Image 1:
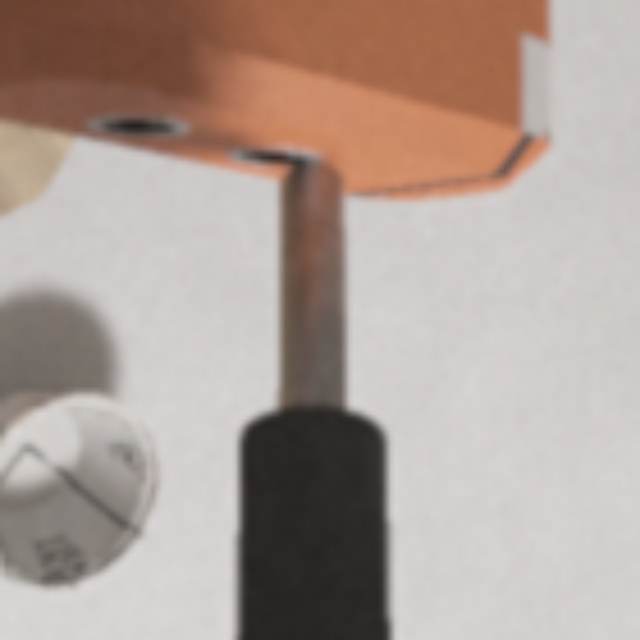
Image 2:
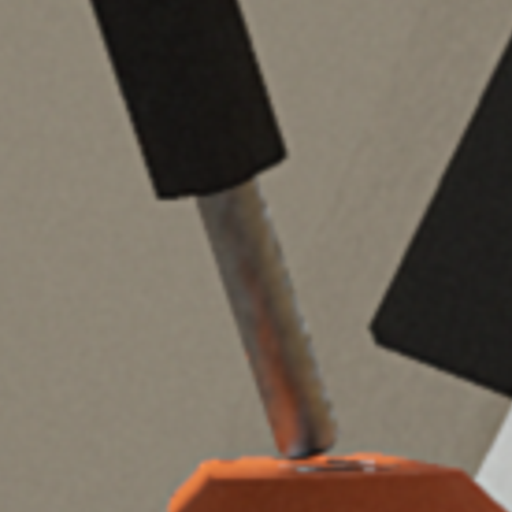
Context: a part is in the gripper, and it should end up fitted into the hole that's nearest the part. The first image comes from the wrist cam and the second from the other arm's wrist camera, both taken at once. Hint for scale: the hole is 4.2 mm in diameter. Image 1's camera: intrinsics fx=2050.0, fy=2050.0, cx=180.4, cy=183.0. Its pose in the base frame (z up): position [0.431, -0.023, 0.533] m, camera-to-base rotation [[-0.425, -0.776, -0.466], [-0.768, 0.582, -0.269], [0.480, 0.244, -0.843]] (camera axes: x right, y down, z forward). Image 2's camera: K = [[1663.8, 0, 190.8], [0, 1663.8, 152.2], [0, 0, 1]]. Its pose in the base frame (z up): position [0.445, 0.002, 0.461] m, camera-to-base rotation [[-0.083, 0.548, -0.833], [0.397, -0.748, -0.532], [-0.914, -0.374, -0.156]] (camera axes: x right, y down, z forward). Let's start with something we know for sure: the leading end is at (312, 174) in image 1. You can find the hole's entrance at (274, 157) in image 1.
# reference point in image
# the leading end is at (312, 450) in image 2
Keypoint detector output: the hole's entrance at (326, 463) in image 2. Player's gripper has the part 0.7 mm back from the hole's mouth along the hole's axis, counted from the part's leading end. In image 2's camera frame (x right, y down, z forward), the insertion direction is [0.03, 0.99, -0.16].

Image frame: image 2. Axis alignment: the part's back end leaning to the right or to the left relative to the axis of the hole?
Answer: left
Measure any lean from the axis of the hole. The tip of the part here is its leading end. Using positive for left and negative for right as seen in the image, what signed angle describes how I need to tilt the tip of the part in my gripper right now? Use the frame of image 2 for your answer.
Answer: 15°
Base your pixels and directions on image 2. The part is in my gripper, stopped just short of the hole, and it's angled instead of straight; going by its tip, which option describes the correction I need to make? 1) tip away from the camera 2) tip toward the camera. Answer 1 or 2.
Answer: 2
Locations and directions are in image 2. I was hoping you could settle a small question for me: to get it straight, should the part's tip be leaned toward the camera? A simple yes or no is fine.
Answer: Yes
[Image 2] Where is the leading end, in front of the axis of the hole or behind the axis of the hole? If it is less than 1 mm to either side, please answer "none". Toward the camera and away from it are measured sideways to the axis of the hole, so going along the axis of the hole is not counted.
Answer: behind
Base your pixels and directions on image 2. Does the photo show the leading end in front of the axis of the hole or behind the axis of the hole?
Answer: behind
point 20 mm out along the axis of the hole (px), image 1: (267, 492)
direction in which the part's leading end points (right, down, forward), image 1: [0.04, -0.83, 0.56]
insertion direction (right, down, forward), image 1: [0.03, -0.98, 0.18]
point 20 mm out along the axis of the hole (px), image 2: (311, 132)
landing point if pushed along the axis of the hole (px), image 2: (312, 462)
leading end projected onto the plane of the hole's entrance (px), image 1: (312, 163)
